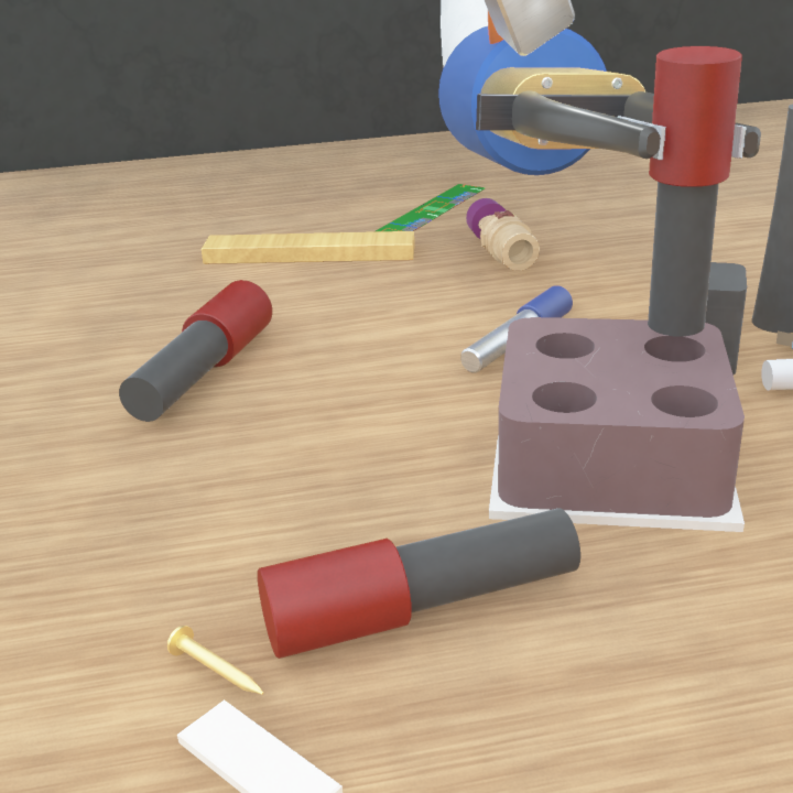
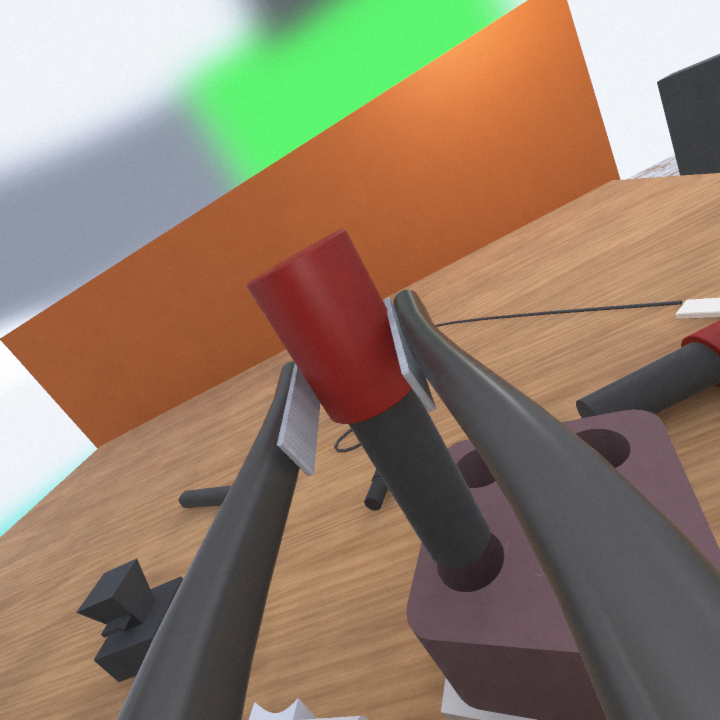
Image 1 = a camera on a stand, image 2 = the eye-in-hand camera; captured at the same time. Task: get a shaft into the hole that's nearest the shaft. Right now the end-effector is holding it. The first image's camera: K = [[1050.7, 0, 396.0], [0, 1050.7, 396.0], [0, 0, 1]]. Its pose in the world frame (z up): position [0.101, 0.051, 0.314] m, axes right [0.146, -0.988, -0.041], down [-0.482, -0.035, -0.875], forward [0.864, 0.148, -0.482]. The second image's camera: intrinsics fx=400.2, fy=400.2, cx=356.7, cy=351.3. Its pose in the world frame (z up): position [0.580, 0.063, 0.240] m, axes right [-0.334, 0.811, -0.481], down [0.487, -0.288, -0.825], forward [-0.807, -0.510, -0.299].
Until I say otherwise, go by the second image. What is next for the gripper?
It's lined up and straight, so slide it straight in.
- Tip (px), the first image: (676, 324)
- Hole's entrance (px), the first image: (674, 348)
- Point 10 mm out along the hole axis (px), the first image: (676, 325)
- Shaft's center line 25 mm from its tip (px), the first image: (681, 265)
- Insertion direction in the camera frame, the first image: [0.04, 0.88, 0.48]
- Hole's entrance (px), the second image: (469, 558)
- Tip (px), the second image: (457, 537)
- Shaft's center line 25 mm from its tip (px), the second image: (426, 482)
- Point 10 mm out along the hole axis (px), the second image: (457, 538)
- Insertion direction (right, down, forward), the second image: [0.48, 0.82, 0.30]
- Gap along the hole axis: 10 mm
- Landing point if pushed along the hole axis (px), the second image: (470, 558)
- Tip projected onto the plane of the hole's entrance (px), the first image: (673, 348)
